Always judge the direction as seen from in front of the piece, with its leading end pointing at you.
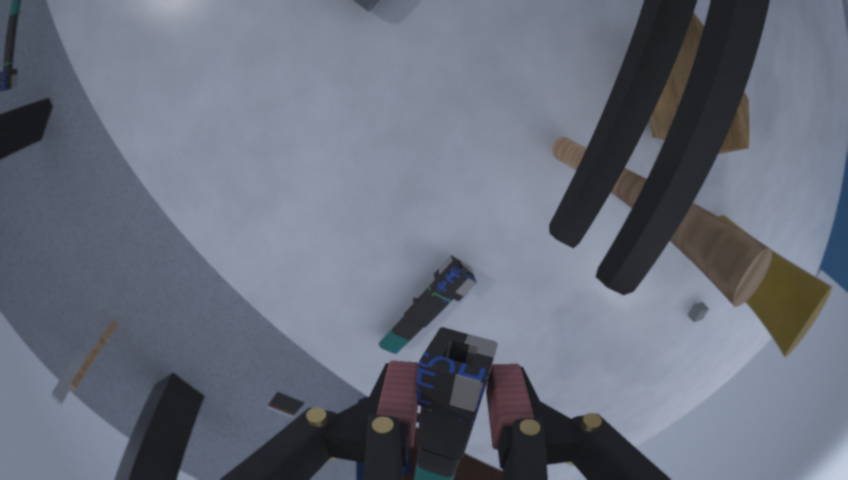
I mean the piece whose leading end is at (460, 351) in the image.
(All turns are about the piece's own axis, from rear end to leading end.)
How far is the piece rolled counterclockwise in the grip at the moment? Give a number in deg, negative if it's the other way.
-18
